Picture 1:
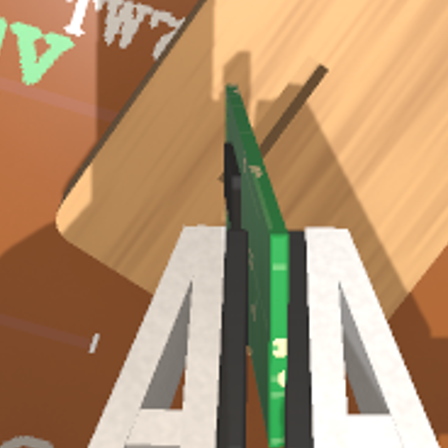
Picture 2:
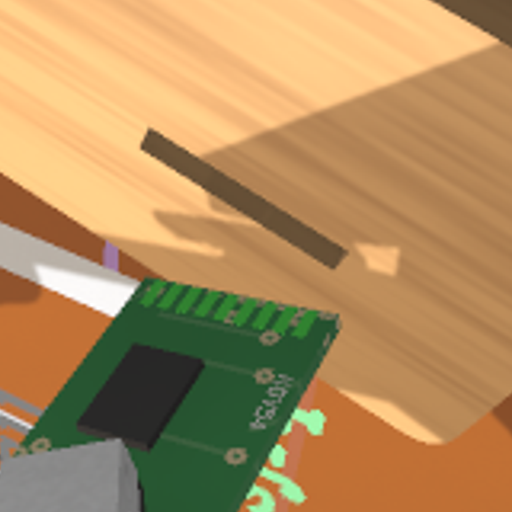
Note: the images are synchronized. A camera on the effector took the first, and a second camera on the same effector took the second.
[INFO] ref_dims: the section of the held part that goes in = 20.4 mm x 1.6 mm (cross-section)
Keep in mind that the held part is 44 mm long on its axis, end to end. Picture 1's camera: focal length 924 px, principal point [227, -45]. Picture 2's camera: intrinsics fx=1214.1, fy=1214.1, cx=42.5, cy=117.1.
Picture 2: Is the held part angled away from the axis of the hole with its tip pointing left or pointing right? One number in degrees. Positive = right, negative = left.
3
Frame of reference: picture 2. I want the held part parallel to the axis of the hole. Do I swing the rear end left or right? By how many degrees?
3° right
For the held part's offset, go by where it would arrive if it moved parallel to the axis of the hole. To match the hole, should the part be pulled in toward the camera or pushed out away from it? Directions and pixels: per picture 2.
Pulled in
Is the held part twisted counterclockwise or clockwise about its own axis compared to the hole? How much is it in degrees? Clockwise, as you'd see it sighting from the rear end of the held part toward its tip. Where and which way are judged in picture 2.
35° counterclockwise
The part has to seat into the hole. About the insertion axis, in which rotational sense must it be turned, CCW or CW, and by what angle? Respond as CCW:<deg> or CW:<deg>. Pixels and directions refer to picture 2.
CW:35
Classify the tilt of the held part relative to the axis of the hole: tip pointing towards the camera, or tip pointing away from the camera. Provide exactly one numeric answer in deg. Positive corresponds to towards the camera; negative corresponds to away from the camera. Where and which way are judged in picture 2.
-3
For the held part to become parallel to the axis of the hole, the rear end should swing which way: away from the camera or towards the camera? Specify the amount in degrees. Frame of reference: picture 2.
3° away
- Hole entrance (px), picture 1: [272, 125]
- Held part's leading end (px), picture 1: [231, 156]
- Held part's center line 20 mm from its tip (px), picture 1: [247, 222]
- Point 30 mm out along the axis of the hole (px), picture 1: [291, 219]
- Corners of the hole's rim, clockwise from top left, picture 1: [308, 55], [329, 69], [238, 192], [217, 179]
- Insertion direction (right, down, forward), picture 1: [-0.02, -0.17, 0.99]
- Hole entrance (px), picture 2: [241, 198]
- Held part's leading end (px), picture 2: [239, 299]
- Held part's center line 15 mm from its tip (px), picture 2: [167, 409]
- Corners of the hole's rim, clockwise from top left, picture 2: [149, 126], [349, 251], [333, 270], [138, 148]
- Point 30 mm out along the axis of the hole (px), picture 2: [95, 433]
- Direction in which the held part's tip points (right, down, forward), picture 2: [0.53, -0.54, 0.65]
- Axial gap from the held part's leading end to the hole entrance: 7.4 mm
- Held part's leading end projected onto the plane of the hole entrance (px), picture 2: [269, 247]
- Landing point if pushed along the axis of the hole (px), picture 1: [229, 136]
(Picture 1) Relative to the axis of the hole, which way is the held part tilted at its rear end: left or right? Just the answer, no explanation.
Right
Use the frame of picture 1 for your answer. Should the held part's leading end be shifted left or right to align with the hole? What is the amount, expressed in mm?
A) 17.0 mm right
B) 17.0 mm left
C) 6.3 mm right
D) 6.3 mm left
C
